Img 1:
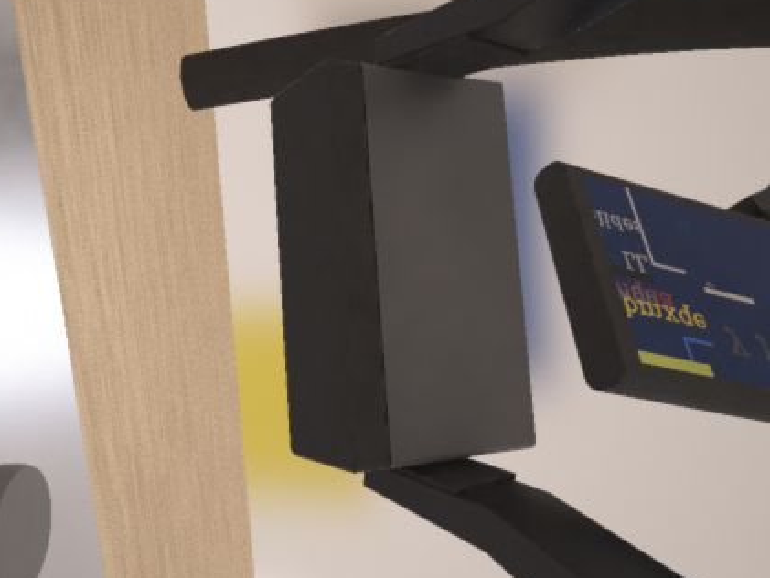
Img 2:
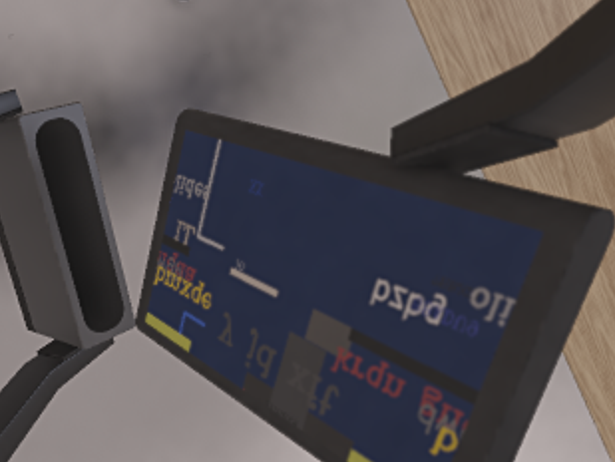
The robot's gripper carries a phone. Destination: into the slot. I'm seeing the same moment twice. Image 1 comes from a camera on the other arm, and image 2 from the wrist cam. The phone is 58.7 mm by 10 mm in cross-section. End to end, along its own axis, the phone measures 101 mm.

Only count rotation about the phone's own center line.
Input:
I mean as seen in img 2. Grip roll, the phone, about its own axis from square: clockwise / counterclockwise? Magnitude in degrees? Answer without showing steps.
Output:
Counterclockwise, 2.0°
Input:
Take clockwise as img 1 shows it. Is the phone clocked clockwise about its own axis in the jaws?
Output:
Yes
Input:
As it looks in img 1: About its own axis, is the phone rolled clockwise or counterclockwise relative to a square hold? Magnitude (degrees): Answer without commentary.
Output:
Clockwise, 2.0°
